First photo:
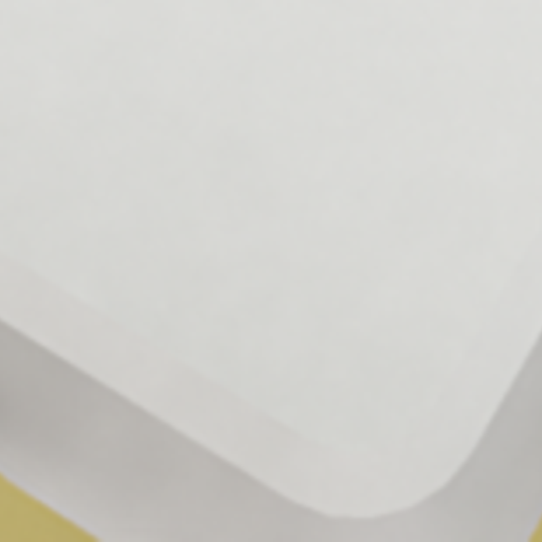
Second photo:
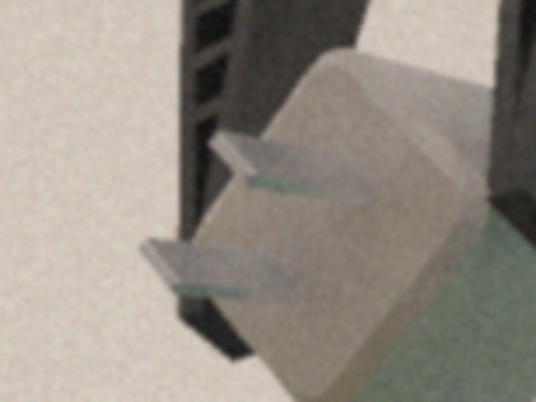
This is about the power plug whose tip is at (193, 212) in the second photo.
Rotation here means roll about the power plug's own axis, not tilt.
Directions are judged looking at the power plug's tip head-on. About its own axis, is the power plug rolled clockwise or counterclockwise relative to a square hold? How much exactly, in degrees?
counterclockwise, 31.5°
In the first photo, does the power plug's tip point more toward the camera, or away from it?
away
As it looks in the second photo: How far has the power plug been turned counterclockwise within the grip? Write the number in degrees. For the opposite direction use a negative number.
31.5
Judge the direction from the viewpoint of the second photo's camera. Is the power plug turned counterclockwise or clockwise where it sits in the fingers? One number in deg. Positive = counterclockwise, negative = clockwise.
31.5
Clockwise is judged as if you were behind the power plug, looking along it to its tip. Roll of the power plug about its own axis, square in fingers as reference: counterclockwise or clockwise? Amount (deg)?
clockwise, 31.5°
